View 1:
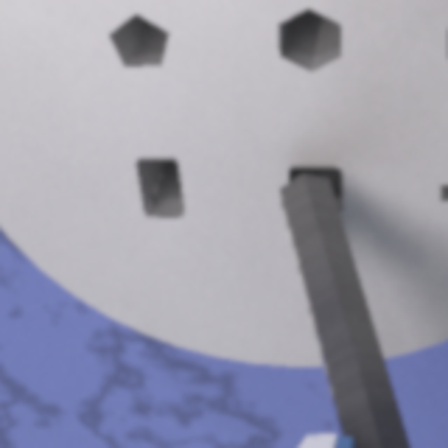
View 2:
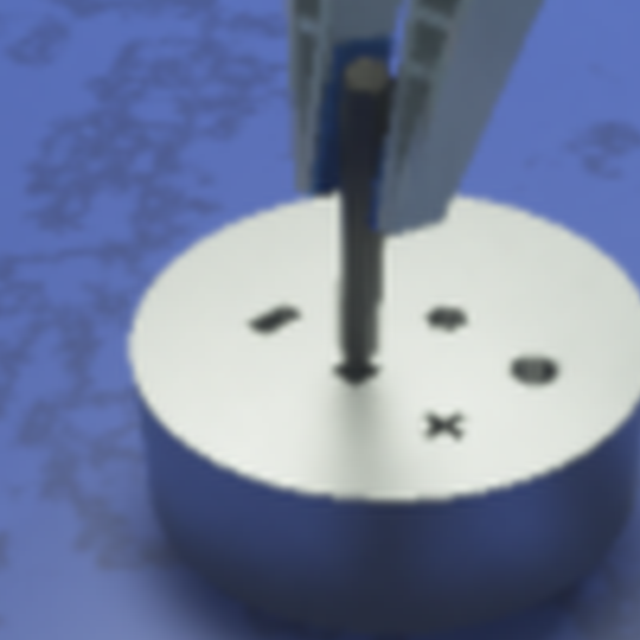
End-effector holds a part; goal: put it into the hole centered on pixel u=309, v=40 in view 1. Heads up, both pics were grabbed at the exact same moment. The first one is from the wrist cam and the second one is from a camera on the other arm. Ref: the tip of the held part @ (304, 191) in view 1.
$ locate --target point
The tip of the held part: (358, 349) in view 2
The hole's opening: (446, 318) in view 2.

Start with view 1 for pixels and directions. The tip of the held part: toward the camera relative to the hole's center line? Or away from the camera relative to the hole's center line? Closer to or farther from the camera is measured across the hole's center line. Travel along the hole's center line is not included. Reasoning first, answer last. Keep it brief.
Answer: View 1: tip at (304, 191), hole at (309, 40)
View 2: tip at (358, 349), hole at (446, 318)
Let g be the gap along the axis, d the offset away from view 1's camera, and s the offset to the right in view 1
s ≈ 3.2 mm
In view 1 it looks 22.0 mm out along the axis: 0.43 g + 0.9 d - 0.02 s = 22.0
In view 2 it looks -6.4 mm out along the axis: 0.82 g - 0.33 d - 0.47 s = -6.4
Solving: g = 3.3 mm, d = 23.0 mm
Answer: Away
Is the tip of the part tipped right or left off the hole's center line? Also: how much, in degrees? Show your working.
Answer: Tip at (304, 191)
30 mm back along its center line: (351, 355)
If it were straight, that would be at (282, 325)
The difference has a component of 74.5 px right
At about 7.85 px/mm, that's 74.5 / 7.85 = 9.5 mm
Its back end leans asin(9.5 / 30) = 18° that way, so its tip points left
Answer: 18 degrees left
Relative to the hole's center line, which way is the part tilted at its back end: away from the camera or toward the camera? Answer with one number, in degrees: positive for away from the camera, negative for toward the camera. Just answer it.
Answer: 10
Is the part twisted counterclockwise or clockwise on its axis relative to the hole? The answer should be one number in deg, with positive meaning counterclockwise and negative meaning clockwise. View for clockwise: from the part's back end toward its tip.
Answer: 3
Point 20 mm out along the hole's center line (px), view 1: (295, 109)
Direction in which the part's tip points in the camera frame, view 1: [-0.20, -0.82, 0.53]
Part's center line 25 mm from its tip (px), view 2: (360, 275)
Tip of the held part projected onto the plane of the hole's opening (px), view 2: (358, 363)
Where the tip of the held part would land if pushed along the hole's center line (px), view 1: (306, 179)
